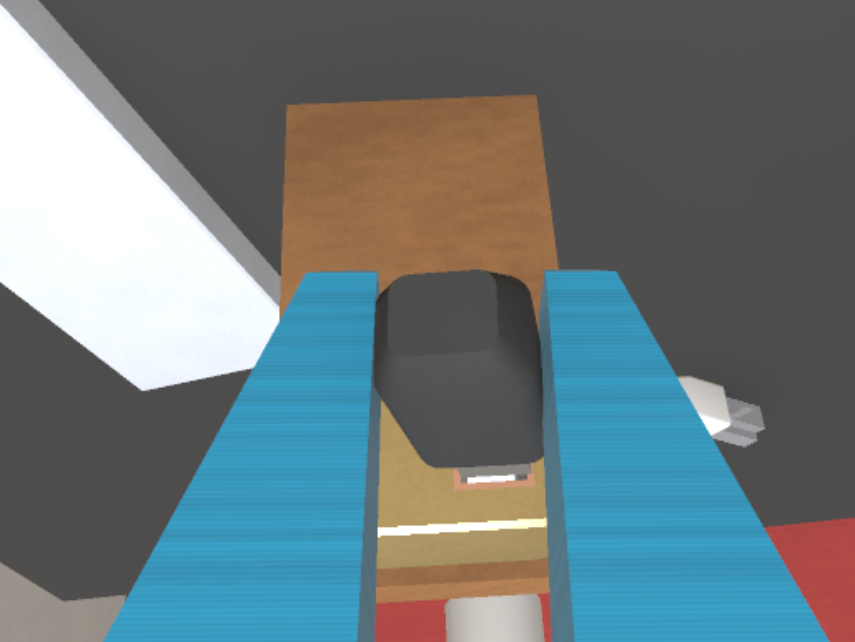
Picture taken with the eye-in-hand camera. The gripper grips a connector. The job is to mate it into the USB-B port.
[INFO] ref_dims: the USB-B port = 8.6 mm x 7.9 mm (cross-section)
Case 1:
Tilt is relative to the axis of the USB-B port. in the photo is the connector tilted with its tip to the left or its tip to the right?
right
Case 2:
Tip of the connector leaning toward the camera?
No
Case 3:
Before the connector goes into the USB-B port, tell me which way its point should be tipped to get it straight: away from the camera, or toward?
Toward
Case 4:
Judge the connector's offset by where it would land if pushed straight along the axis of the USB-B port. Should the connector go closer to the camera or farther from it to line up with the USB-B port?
Farther
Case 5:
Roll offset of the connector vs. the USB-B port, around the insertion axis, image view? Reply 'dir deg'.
cw 3
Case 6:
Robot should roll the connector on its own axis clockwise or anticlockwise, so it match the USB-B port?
anticlockwise
